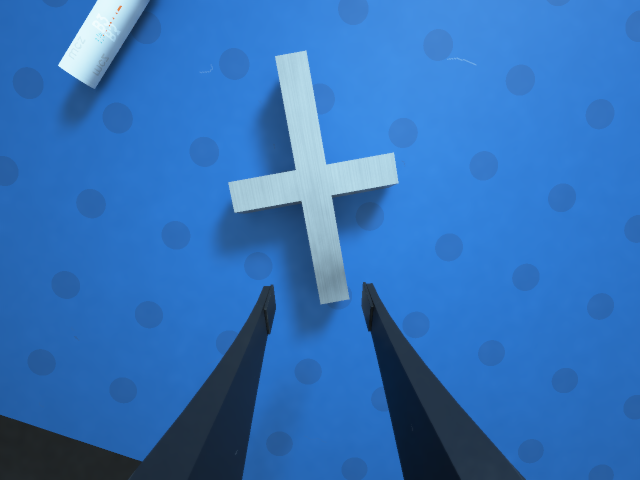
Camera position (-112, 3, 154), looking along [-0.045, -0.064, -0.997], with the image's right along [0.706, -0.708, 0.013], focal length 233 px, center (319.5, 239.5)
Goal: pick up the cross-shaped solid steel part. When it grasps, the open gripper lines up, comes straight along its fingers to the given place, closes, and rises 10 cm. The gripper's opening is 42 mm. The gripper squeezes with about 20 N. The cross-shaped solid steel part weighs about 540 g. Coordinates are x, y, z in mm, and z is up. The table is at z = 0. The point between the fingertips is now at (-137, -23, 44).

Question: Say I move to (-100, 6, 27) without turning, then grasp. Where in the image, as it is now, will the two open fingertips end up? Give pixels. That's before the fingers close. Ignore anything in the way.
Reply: (289, 201) and (367, 199)

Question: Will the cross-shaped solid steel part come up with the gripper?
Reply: No.

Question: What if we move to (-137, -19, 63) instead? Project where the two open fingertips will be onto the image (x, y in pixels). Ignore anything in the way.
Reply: (259, 305) and (364, 302)

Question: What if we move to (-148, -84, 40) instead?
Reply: (347, 391) and (428, 389)

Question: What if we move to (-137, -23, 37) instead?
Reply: (277, 292) and (359, 290)

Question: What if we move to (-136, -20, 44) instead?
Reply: (272, 292) and (359, 289)
